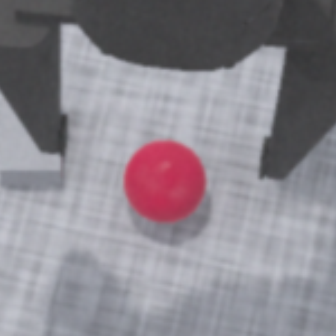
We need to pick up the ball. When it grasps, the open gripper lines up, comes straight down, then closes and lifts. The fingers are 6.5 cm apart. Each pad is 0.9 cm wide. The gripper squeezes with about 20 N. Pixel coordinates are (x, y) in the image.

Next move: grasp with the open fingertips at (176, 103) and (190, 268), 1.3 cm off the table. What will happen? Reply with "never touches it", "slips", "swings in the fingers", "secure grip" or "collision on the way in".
secure grip
